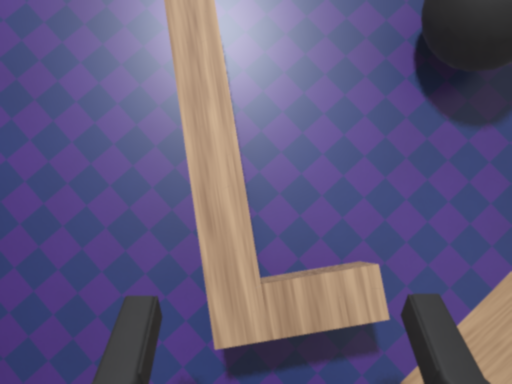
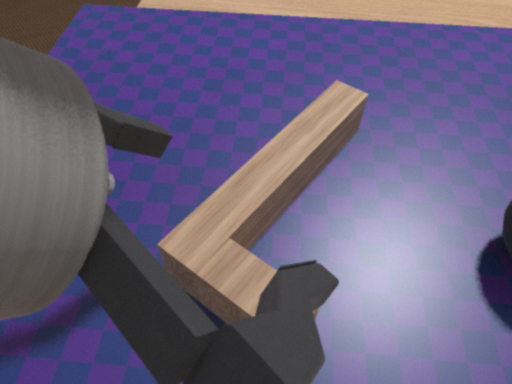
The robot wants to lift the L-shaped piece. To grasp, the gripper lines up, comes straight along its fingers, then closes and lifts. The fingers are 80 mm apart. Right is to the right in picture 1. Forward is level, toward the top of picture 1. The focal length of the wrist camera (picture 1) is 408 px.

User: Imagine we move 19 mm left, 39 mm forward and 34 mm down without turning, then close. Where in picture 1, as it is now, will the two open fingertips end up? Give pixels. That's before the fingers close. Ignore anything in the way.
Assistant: [135, 198] and [323, 198]

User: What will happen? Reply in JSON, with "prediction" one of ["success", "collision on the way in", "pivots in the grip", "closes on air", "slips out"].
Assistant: {"prediction": "success"}

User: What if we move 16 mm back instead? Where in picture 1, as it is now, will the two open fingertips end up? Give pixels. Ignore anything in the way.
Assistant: [158, 356] and [405, 354]
